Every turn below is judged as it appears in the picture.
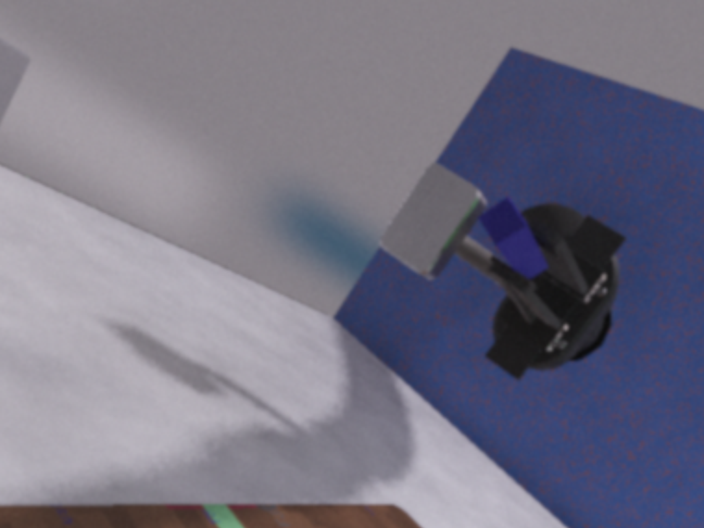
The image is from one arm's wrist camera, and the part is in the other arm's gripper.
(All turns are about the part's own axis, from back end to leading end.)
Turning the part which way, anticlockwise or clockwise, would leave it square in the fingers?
anticlockwise
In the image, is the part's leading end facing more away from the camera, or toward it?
toward
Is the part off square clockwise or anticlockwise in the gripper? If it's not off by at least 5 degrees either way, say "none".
clockwise
